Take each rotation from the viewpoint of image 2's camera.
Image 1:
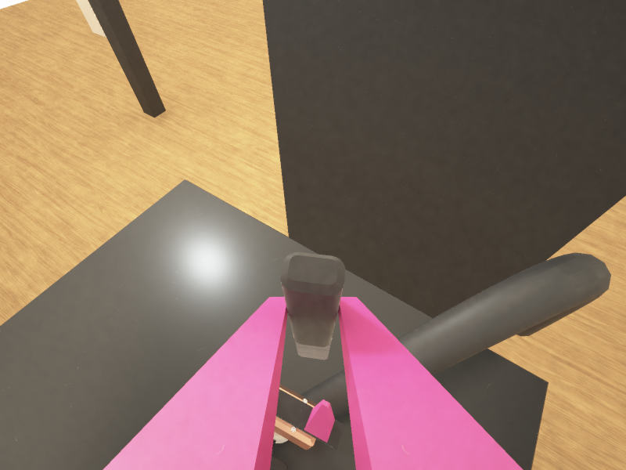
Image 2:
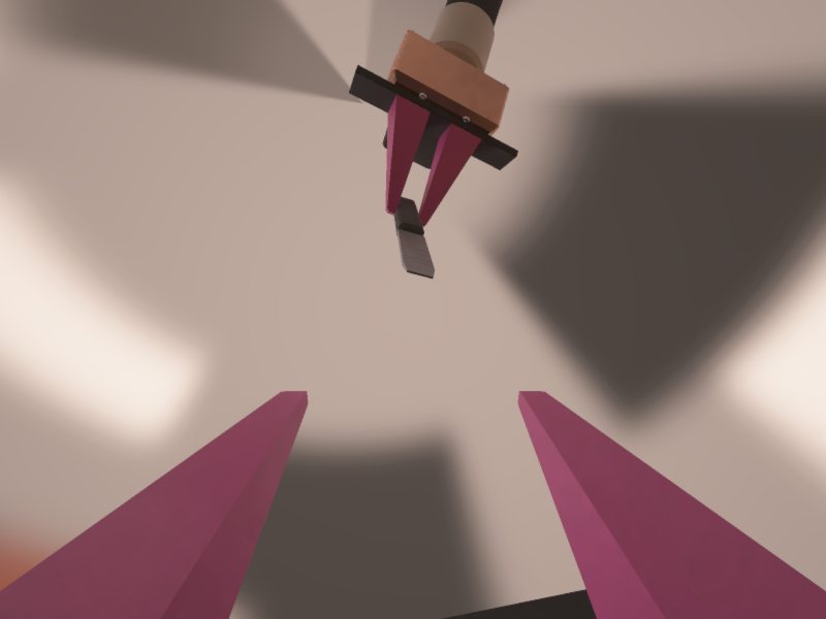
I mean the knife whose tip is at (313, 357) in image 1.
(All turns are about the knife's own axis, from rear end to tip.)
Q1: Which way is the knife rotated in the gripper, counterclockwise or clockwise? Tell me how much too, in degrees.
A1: 8 degrees counterclockwise
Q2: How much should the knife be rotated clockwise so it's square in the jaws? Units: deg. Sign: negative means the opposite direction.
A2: 8
